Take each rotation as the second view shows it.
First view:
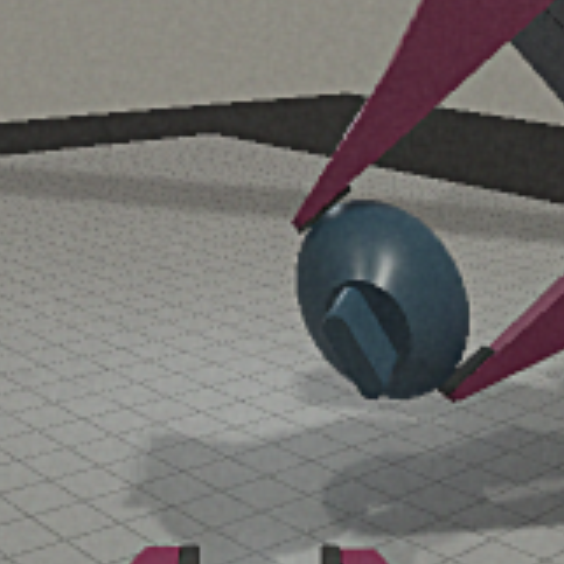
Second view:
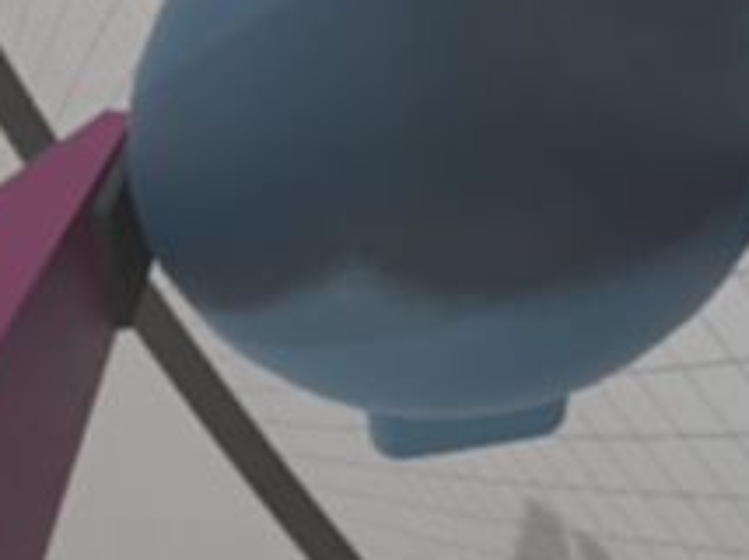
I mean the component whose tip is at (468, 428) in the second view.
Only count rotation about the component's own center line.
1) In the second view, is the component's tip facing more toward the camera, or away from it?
away
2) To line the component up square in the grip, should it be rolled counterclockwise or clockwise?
clockwise
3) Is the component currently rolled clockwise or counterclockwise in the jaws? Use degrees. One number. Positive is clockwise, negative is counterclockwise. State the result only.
-10.9
